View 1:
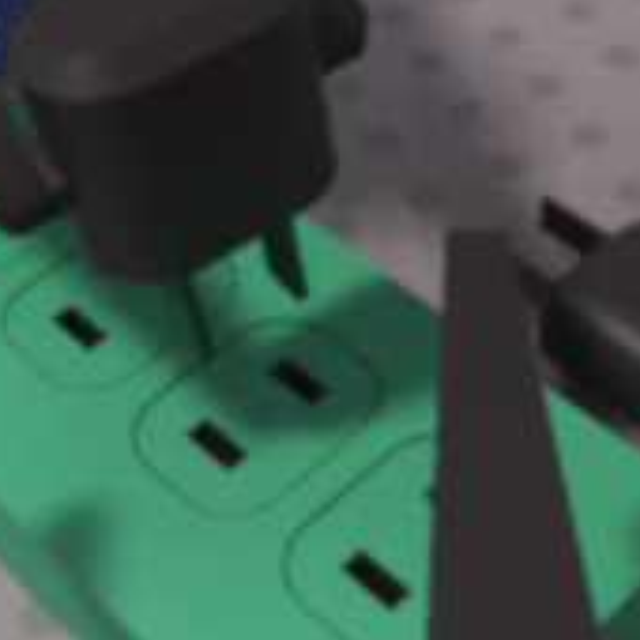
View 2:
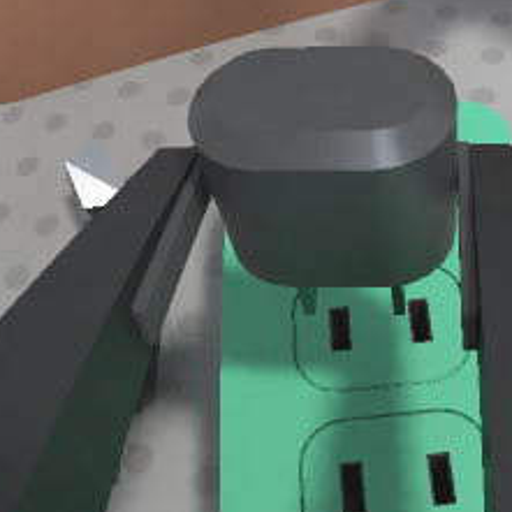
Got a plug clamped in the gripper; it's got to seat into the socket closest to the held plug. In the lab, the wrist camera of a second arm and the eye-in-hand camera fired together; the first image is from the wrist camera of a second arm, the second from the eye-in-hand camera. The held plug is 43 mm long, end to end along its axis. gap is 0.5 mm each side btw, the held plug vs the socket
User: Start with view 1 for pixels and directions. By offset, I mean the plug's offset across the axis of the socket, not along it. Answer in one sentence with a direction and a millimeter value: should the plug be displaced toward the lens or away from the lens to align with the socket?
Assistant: It should be displaced 4 mm toward the lens.

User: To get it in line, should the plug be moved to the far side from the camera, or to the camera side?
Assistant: To the camera side, 4 mm.

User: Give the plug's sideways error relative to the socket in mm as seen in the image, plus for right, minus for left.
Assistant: +1 mm

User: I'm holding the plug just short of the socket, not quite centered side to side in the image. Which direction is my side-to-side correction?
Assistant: Leftward.

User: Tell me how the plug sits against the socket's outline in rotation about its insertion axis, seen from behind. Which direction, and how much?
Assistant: Clockwise, 7 degrees

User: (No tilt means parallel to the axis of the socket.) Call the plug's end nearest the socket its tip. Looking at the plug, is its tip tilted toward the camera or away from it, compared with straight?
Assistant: toward

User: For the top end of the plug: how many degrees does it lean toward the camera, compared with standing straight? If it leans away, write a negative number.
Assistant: -2°

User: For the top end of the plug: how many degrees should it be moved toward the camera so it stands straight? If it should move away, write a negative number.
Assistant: +2°
